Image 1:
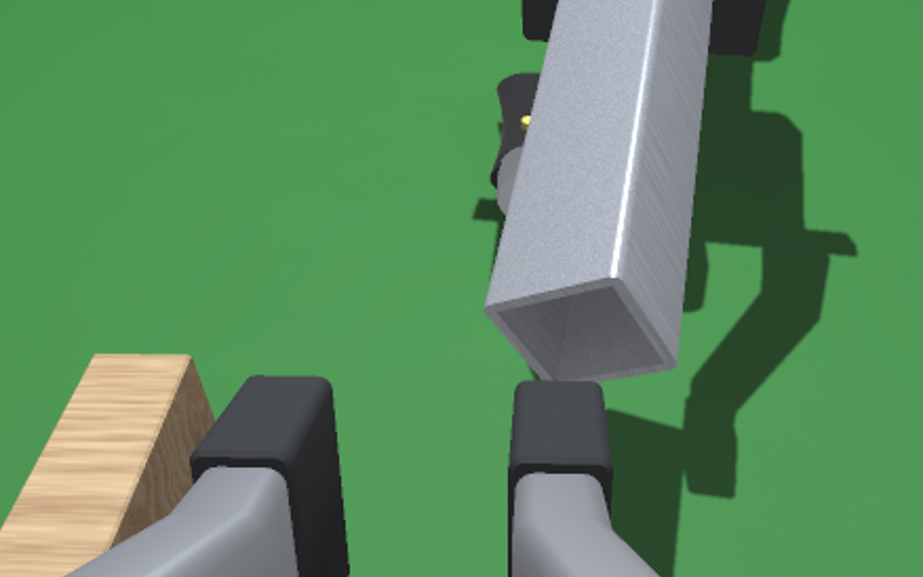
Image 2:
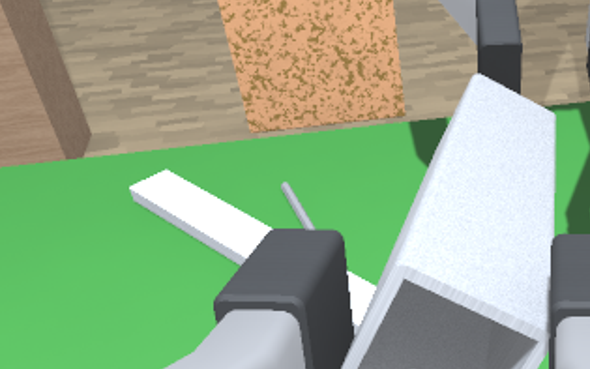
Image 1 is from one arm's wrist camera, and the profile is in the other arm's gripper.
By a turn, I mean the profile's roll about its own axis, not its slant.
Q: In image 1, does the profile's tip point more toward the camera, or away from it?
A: Toward
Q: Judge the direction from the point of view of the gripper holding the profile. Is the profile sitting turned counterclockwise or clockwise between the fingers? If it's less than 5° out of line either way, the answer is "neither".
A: Clockwise
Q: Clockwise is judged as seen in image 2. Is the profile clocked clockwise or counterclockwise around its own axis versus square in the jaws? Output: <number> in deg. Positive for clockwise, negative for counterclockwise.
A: 28
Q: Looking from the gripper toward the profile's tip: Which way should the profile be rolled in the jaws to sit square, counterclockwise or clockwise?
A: Counterclockwise
